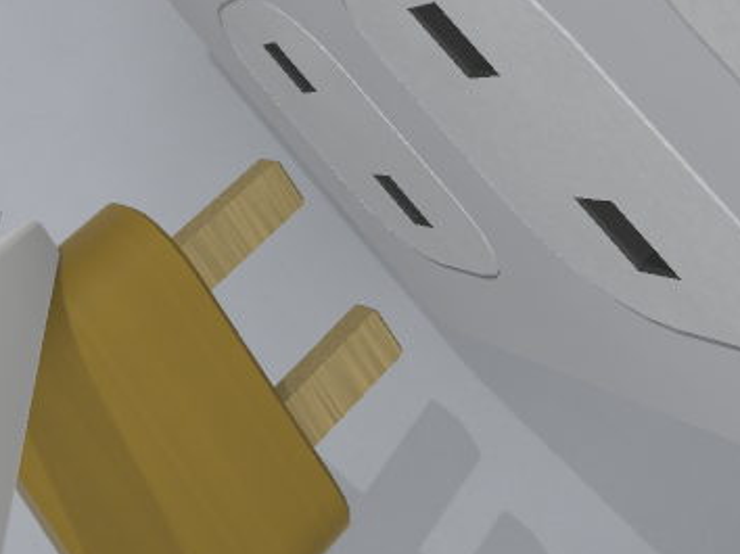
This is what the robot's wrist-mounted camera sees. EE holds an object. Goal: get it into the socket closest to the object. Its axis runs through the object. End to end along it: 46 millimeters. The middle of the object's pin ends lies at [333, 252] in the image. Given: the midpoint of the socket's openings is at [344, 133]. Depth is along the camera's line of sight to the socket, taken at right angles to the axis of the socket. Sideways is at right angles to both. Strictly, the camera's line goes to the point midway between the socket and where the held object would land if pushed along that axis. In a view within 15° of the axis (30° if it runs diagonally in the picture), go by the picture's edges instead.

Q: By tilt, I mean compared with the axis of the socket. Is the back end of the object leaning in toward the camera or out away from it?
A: toward
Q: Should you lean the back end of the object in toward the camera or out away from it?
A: away
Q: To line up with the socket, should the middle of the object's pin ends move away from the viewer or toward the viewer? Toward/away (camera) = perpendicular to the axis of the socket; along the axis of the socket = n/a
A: Away
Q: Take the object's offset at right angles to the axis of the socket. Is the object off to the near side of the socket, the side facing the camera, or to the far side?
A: near
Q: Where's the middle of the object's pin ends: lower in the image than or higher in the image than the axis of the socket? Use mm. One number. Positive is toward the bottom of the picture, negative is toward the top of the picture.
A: 9.1
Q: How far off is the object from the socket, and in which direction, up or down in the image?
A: 9.1 mm down
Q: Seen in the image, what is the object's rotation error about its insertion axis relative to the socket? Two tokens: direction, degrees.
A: clockwise 10
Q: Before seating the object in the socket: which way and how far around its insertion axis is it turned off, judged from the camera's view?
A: clockwise 10°
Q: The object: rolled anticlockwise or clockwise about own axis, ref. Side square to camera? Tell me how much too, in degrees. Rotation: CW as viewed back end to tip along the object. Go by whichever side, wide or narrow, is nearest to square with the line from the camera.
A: Clockwise, 27°
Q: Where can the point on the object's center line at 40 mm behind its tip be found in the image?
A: [89, 488]
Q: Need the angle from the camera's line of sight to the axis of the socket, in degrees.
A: 75°
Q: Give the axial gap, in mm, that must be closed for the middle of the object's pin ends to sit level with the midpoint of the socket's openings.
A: 12.2 mm
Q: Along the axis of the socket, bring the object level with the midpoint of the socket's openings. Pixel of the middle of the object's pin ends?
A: [400, 185]
